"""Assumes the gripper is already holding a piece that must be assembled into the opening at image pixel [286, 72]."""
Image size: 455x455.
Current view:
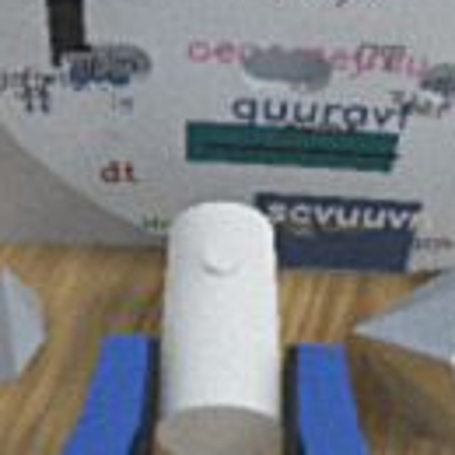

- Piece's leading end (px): (221, 215)
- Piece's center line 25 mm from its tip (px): (220, 298)
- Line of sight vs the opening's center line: 32°
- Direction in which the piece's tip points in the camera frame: [-0.01, -0.74, 0.67]
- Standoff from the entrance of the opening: 0.011 m
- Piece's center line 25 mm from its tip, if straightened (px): (217, 301)
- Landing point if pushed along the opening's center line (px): (223, 182)
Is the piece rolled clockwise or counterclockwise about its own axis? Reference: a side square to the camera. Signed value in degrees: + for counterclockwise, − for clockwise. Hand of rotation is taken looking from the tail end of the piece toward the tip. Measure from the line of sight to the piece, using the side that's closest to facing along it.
-2
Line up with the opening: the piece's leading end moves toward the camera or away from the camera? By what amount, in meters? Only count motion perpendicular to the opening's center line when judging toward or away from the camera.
0.029 m toward
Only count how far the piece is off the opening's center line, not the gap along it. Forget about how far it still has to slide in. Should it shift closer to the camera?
Yes
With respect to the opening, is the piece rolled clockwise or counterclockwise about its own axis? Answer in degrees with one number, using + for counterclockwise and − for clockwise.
0
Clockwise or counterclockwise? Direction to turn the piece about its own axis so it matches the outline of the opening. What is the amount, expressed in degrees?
0°
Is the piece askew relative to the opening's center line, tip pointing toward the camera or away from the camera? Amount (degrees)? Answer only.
2° away
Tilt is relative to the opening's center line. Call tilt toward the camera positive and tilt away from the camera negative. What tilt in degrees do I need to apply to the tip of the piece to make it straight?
+2°
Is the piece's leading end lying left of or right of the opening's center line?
Left
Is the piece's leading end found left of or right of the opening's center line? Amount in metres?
0.013 m left
